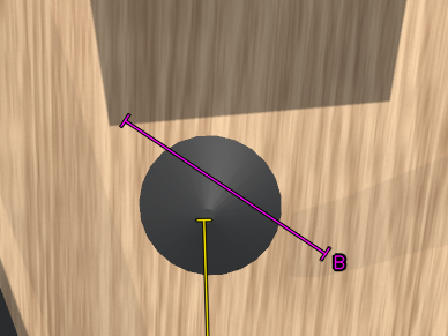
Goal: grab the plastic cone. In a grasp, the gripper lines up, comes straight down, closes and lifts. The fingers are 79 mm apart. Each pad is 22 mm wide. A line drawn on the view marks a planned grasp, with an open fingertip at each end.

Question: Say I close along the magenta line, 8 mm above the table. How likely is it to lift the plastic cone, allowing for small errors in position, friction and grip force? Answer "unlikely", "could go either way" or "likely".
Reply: unlikely
